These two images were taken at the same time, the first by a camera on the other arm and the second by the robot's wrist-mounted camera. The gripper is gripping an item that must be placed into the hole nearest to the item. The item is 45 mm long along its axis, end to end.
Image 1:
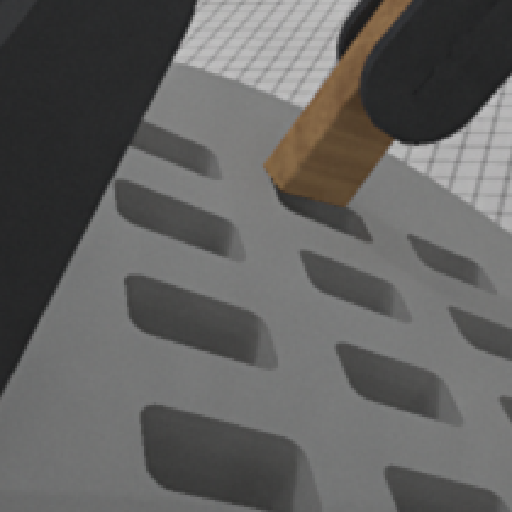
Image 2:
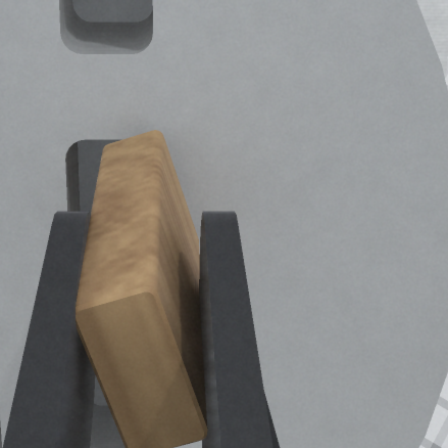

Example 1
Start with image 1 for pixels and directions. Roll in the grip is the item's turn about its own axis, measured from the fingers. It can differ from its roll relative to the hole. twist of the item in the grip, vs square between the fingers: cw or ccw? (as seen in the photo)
ccw
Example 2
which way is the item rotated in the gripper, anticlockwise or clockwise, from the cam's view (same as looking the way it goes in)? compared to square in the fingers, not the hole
anticlockwise
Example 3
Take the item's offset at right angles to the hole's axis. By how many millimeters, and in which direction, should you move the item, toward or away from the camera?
3.4 mm toward the camera
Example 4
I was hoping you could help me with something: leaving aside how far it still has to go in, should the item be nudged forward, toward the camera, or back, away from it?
forward
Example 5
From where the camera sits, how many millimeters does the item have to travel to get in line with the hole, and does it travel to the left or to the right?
4.9 mm, to the right
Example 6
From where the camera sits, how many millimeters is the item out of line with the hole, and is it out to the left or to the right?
4.9 mm, to the left
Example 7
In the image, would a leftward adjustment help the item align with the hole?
No
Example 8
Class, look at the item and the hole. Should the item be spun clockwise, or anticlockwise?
clockwise
